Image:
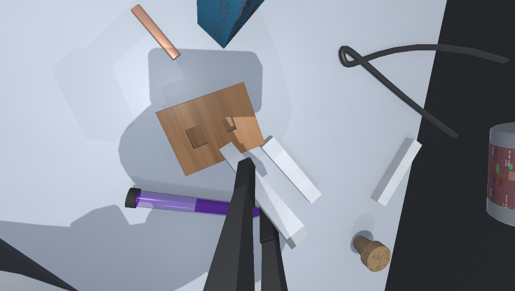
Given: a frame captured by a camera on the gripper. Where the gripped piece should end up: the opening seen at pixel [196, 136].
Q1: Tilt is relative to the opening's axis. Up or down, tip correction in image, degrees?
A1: Down 22°
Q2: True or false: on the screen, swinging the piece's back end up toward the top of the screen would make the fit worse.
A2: False
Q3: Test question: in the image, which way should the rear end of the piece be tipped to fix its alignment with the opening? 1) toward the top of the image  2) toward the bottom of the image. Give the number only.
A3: 1
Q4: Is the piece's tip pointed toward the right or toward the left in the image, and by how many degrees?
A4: Toward the left, 17°
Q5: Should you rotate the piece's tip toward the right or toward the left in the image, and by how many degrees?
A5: Toward the right, 17°
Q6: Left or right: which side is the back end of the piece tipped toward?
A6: Right
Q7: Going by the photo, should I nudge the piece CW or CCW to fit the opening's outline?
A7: Nudge it 9° CW.
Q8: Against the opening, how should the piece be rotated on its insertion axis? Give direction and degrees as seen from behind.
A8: Clockwise 9°
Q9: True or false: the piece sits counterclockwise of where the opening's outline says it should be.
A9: True.
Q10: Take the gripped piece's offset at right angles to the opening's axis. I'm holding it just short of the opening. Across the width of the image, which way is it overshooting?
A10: To the right.
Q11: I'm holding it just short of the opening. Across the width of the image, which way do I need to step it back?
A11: To the left.
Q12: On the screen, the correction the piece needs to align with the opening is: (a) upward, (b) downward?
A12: (a) upward
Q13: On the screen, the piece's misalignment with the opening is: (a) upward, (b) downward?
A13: (b) downward
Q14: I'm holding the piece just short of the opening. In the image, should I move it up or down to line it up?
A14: up
